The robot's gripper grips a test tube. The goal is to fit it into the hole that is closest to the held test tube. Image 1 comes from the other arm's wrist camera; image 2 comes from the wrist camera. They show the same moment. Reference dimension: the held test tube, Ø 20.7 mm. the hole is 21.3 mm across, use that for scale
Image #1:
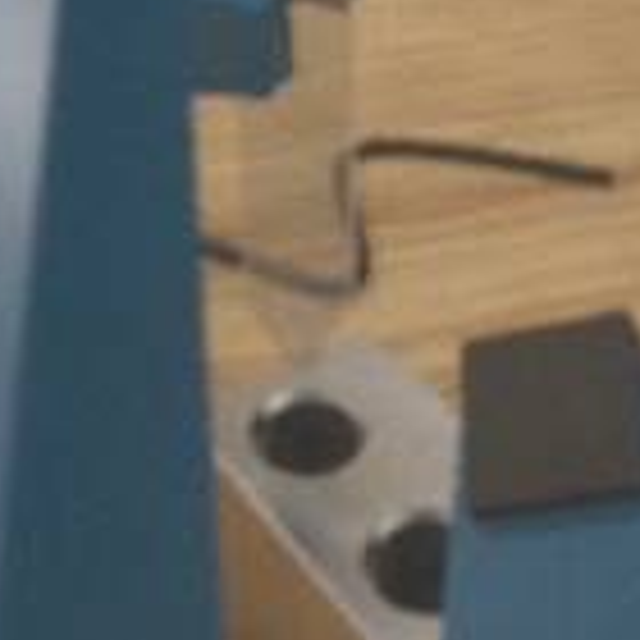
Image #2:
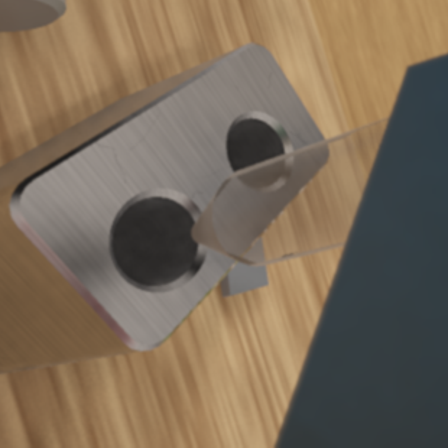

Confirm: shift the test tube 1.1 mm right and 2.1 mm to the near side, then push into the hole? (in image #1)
Not yet. Swing the test tube's rear end 3° to the near side, pivoting on its tip. Then make that move, and push it straight in.
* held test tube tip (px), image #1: (301, 364)
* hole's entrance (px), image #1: (309, 431)
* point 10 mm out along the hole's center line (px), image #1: (307, 395)
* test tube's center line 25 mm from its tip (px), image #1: (298, 263)
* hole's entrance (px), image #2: (162, 239)
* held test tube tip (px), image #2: (202, 232)
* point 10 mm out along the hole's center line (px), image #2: (190, 231)
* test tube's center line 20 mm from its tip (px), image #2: (262, 214)
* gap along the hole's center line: 16.5 mm
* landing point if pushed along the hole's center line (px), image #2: (155, 245)
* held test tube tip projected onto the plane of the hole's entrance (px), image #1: (303, 423)
